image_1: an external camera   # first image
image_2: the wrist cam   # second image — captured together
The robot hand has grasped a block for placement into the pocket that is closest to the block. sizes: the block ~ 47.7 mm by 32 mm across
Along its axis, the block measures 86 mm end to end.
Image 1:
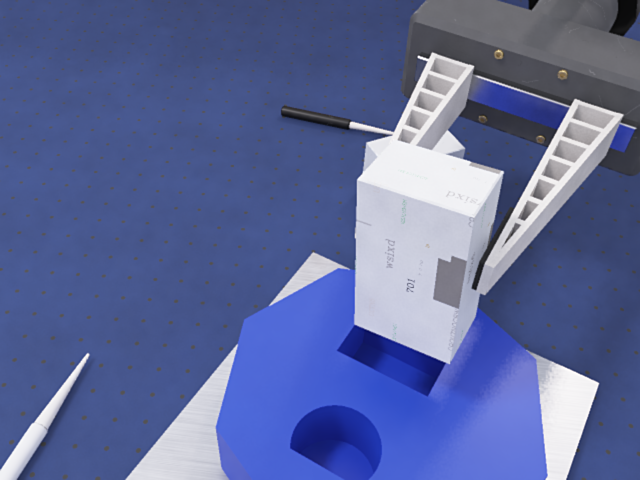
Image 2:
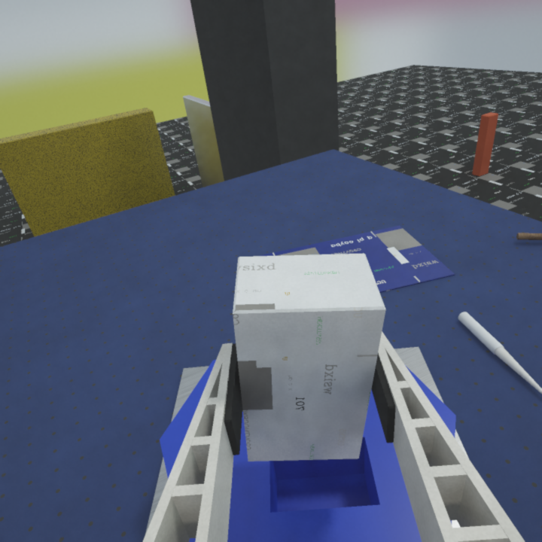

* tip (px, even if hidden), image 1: (415, 321)
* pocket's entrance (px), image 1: (396, 348)
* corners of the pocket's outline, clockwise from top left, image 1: (368, 304), (455, 345), (427, 396), (336, 350)
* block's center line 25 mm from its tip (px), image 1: (419, 284)
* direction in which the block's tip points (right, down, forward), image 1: [0.02, 0.75, 0.66]
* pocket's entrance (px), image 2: (320, 472)
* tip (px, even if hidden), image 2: (300, 427)
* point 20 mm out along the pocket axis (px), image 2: (318, 448)
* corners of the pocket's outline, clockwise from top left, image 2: (269, 444), (364, 436), (380, 504), (270, 512)
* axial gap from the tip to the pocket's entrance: 32 mm
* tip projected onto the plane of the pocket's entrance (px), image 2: (305, 466)
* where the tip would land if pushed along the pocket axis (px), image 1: (406, 359)
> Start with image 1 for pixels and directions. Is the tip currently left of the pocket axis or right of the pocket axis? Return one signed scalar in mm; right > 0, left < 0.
6
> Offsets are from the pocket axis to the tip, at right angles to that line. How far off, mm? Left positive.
-6 mm
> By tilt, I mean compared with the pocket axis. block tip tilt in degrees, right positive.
5
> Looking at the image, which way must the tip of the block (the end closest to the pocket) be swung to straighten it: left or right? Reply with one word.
left
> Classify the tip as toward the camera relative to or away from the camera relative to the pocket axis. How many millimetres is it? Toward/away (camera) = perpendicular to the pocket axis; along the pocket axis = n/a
5 mm toward
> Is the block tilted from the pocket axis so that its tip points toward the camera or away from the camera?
toward
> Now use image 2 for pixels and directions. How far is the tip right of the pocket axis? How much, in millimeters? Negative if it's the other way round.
-7
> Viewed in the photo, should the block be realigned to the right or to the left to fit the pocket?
Right
